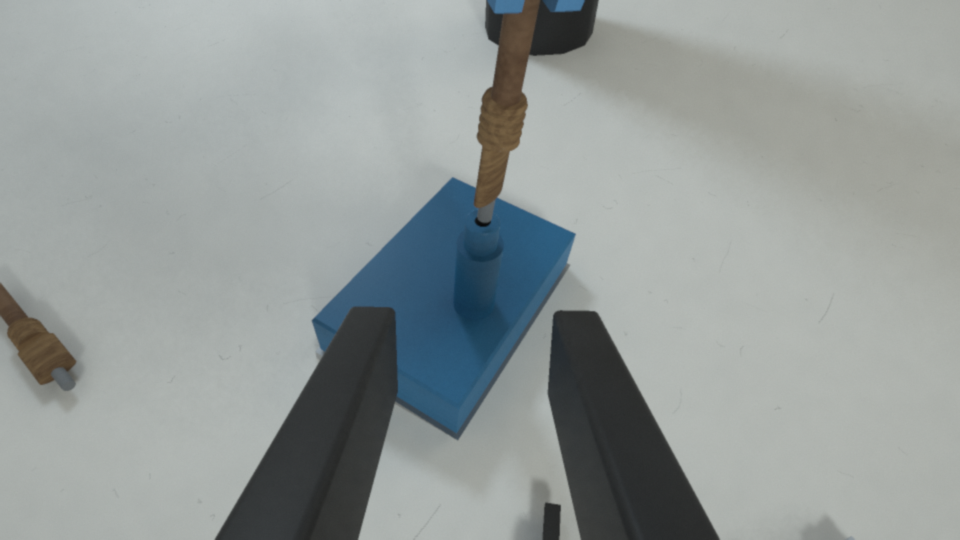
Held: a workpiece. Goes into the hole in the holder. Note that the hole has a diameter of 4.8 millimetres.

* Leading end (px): (484, 217)
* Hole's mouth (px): (482, 221)
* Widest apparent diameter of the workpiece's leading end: 15 px
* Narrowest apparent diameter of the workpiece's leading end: 10 px
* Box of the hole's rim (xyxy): [474, 215, 490, 227]
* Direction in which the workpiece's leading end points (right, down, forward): [-0.11, 0.62, 0.77]
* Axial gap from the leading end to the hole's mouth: 3.1 mm
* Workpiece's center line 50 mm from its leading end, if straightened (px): (503, 49)
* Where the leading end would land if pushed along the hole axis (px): (483, 225)
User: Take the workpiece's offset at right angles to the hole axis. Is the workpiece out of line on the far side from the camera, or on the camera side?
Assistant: On the camera side, 1.5 mm.
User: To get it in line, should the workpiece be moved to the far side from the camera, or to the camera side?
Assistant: To the far side from the camera, 1.5 mm.
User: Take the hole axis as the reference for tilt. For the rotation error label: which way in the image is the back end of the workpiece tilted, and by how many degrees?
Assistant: Right, 3°
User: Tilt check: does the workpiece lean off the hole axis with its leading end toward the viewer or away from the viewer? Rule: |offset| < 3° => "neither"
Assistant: neither
